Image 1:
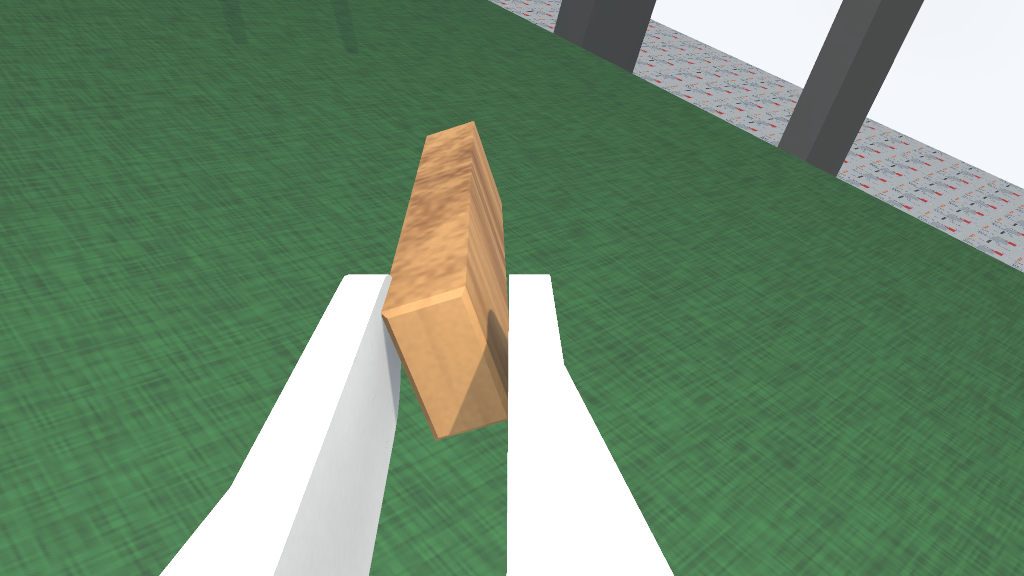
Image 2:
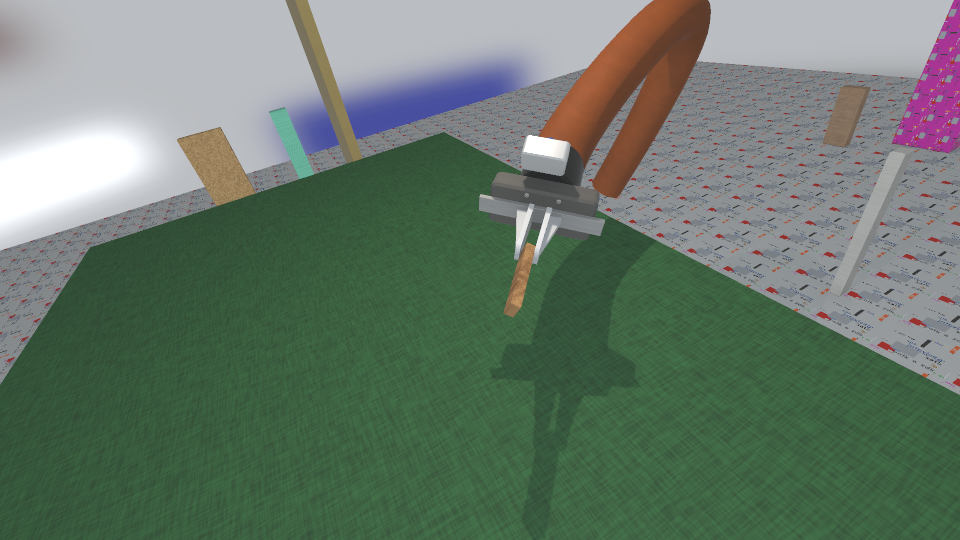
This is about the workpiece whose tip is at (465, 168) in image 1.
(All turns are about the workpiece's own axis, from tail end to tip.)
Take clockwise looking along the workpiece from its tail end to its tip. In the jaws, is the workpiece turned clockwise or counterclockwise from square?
Counterclockwise
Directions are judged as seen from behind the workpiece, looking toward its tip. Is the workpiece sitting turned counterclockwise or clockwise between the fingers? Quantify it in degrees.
Counterclockwise, 18°
